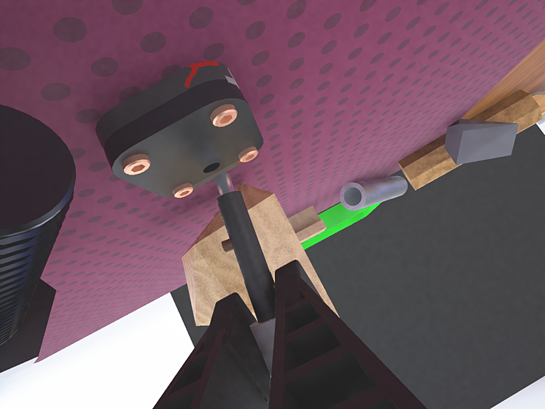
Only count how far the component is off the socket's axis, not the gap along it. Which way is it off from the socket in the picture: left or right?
Right
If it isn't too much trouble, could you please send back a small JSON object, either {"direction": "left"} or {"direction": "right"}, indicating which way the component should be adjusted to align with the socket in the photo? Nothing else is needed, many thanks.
{"direction": "left"}
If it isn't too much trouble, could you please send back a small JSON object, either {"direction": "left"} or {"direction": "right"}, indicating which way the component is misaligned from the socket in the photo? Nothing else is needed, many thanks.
{"direction": "right"}
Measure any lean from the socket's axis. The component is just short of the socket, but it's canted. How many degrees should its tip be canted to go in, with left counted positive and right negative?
+7.1°
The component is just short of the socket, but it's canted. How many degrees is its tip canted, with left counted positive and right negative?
-7.1°
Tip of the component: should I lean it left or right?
Left.
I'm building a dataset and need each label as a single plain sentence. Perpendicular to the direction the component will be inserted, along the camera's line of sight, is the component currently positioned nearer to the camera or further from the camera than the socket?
It is positioned further from the camera.
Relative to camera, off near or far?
Far
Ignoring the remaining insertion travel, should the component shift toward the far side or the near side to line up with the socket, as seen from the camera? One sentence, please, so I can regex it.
It should shift toward the near side.
